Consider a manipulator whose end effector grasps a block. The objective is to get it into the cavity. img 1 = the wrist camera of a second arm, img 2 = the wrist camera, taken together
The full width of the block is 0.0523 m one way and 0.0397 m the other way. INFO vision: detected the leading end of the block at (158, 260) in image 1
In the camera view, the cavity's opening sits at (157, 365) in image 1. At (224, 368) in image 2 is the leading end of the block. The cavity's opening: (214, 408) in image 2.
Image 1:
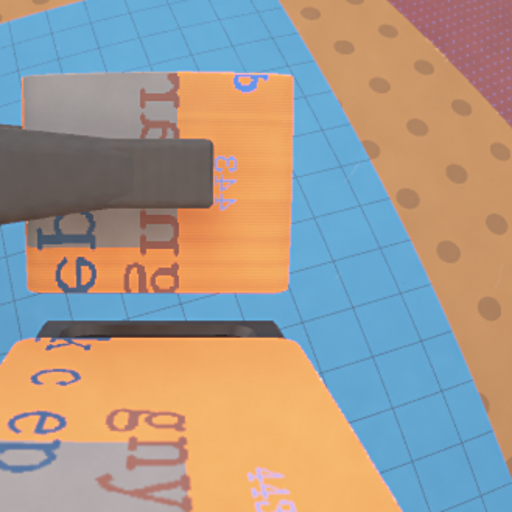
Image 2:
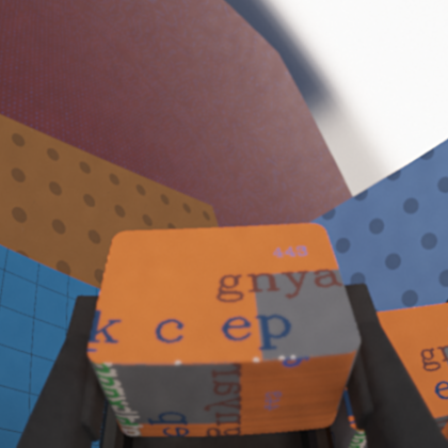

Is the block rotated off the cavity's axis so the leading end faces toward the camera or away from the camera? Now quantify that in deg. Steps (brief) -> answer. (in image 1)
If it were straight, the block would be seen about 79° from end-on
It's seen about 79° from end-on
Its back end leans 79 - 79 = 0°
Answer: 0 degrees
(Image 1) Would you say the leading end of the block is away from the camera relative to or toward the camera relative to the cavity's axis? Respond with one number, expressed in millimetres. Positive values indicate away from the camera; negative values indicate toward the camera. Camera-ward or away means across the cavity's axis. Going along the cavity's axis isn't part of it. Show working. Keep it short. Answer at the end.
Image 1: leading end at (158, 260), cavity at (157, 365)
Image 2: leading end at (224, 368), cavity at (214, 408)
Let g be the gap along the axis, d the offset away from image 1's camera, and s the offset to the right in image 1
s ≈ 0.1 mm
In image 1 it looks 19.3 mm out along the axis: 0.94 g + 0.34 d = 19.3
In image 2 it looks 3.7 mm across the axis (right is positive): -1.0 d + 0.05 s = 3.7
Solving: g = 21.9 mm, d = -3.7 mm
Answer: -3.7
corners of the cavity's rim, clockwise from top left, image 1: (71, 326), (244, 326), (283, 420), (30, 420)
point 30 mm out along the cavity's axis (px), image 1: (157, 214)
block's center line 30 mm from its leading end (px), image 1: (158, 96)
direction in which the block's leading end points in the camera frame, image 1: [0.00, 0.96, 0.27]
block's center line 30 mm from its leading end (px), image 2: (221, 291)
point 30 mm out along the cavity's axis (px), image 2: (209, 351)
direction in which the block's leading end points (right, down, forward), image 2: [0.03, 0.84, 0.54]
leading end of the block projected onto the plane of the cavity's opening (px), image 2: (226, 407)
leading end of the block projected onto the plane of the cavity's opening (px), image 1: (158, 371)
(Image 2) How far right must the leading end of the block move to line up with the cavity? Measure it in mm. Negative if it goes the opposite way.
-3.7
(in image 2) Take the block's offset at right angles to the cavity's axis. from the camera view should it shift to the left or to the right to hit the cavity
to the left
